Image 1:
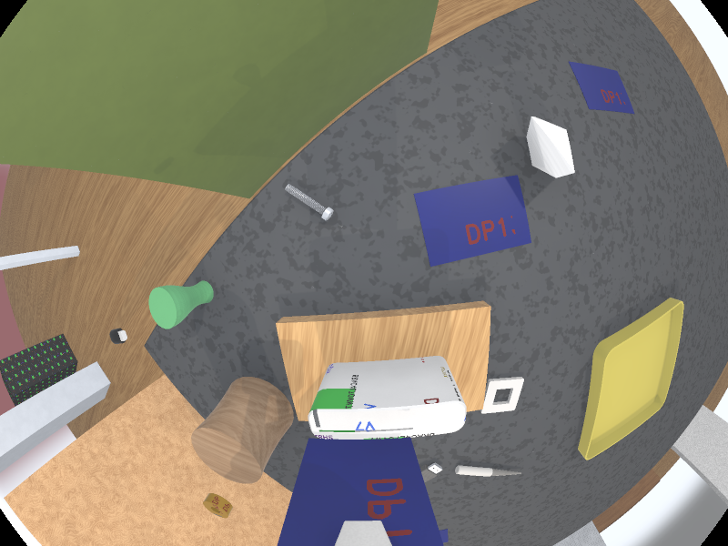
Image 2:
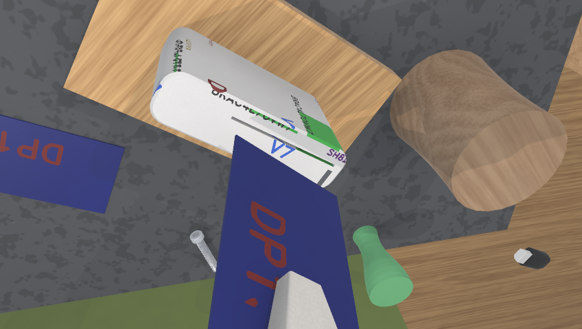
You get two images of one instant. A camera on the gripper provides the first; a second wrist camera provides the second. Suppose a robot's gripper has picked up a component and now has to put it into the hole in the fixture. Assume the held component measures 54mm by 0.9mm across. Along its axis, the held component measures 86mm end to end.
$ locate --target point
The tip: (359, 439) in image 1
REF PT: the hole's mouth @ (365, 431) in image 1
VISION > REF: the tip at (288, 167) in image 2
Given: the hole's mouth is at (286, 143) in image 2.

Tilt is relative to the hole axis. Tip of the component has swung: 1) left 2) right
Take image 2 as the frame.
2

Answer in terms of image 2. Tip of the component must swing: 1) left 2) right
1

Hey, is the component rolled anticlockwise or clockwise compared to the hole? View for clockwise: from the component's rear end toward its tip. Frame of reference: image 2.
Clockwise

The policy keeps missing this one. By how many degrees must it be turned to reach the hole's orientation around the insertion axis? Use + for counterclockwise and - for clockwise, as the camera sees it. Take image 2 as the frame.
5°
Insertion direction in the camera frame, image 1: [0.07, -0.15, 0.99]
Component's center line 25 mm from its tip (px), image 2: (290, 208)
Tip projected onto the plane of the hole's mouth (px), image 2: (284, 152)
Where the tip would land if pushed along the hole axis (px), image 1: (361, 425)

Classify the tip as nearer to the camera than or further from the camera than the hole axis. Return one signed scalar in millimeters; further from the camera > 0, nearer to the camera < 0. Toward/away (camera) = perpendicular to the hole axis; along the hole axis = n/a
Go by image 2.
4.2

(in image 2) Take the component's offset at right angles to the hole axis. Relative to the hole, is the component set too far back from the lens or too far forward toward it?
Too far back from the lens, 4.2 mm.
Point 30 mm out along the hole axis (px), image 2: (299, 184)
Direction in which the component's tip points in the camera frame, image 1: [-0.01, -0.01, 1.00]
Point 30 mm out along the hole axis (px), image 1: (361, 469)

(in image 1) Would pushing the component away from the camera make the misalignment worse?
No

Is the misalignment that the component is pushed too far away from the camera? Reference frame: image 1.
No
